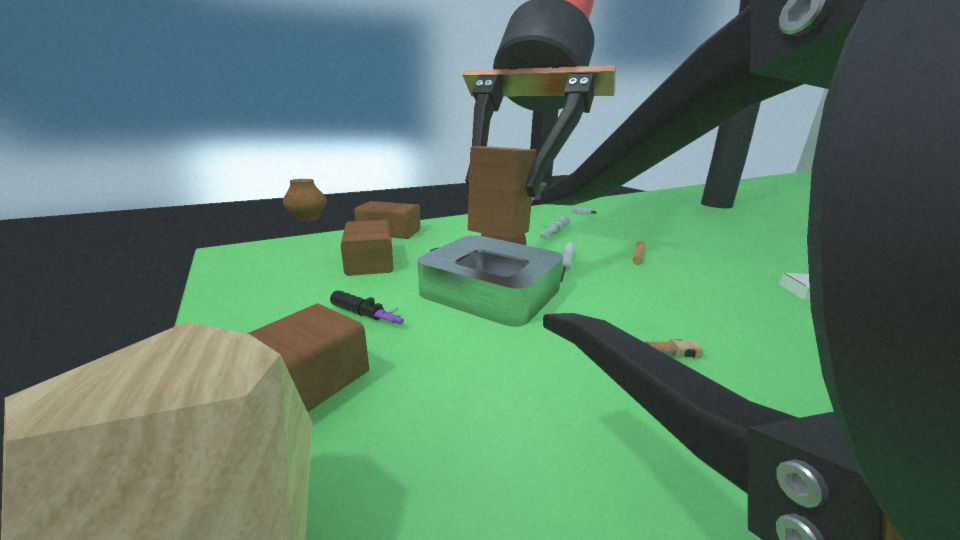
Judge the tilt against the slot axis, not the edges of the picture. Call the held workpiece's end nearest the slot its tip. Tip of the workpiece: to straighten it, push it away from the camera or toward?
Away
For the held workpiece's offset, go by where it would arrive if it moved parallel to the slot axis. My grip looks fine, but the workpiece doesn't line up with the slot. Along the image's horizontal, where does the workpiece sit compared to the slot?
To the right of it.
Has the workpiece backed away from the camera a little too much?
Yes
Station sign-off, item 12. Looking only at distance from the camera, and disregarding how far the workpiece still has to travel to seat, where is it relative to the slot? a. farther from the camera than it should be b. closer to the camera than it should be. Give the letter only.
a
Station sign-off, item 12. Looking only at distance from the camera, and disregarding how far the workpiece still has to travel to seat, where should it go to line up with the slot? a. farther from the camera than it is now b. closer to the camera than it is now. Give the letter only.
b
